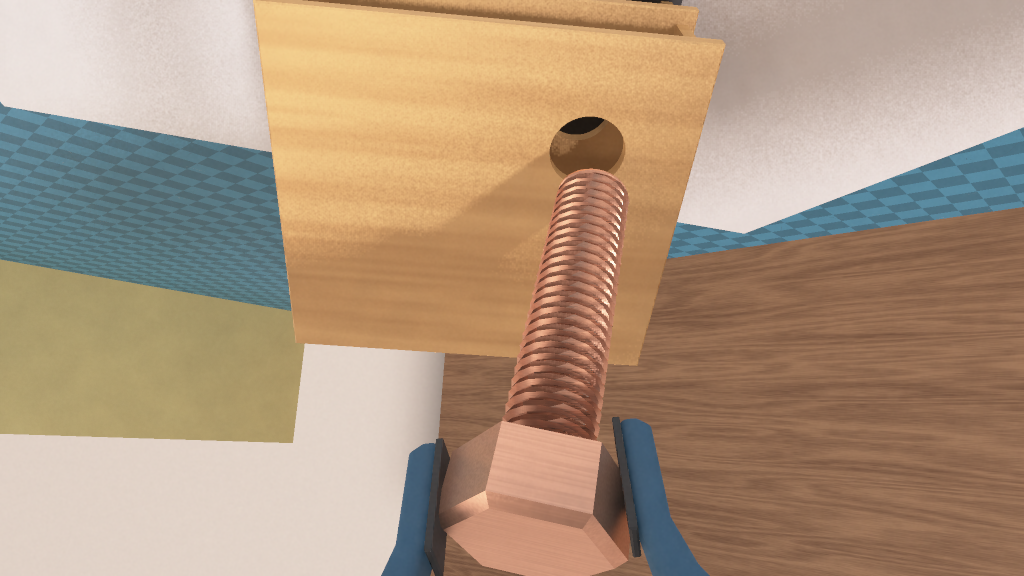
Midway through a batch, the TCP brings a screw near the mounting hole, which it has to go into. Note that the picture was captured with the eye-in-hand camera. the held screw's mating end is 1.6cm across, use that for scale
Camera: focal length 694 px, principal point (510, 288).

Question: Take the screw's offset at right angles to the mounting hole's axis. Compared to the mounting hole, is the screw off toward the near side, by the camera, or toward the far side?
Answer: Toward the far side, 3.0 mm.
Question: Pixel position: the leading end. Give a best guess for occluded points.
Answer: (592, 195)
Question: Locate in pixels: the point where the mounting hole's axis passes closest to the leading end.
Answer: (593, 183)
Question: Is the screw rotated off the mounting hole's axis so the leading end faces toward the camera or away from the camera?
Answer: toward
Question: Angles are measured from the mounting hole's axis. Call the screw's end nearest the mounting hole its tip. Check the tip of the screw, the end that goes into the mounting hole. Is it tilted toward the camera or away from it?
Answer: Toward the camera
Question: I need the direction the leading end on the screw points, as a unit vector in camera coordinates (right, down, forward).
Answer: [0.20, -0.73, 0.65]
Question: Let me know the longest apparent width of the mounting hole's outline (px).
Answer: 77
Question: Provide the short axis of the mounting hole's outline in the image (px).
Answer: 68
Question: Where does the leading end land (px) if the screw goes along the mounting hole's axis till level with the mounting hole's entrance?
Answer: (586, 164)
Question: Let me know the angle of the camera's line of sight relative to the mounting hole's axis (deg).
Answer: 27
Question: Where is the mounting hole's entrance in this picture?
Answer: (587, 152)
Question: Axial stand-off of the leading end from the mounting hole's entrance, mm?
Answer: 15.0 mm
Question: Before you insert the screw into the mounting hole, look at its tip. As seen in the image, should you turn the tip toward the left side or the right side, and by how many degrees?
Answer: The left side, 14 degrees
